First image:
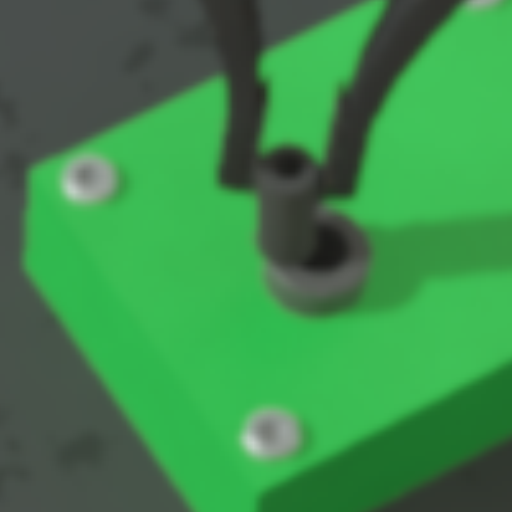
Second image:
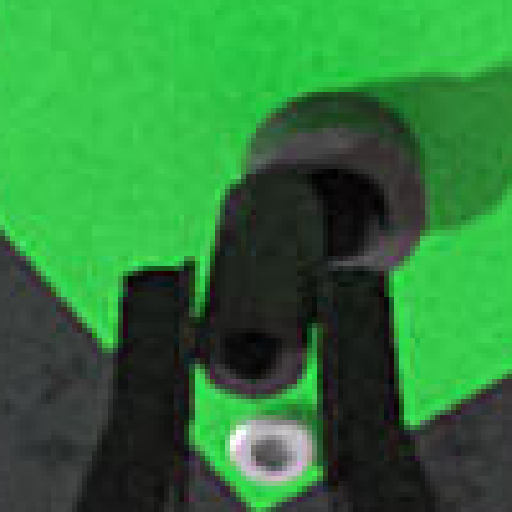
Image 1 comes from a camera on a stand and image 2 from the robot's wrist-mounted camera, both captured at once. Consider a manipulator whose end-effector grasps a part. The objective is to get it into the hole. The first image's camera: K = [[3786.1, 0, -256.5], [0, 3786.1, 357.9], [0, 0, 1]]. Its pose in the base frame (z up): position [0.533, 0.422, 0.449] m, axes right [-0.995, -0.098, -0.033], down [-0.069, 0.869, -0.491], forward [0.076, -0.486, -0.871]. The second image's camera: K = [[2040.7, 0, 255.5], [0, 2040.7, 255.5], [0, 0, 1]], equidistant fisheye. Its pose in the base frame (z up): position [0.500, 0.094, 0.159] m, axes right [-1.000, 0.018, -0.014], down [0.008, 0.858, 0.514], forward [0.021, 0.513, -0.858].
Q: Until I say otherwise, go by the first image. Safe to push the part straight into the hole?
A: Not yet. Tilt the part's rear end 4° right, pivoting on its tip. Shift the part 4.6 mm right. Then push it straight in.
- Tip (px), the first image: [284, 242]
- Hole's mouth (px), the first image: [319, 248]
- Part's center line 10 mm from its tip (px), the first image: [286, 200]
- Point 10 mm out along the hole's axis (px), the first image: [327, 207]
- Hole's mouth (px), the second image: [334, 214]
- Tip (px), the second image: [271, 216]
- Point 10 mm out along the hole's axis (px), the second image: [337, 287]
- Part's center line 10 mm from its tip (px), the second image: [260, 289]
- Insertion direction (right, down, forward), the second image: [0.01, -0.51, 0.86]
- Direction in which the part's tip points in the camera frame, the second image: [0.08, -0.51, 0.86]
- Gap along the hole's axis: 0.6 mm
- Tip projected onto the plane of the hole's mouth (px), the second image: [271, 213]
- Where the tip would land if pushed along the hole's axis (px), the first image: [283, 244]
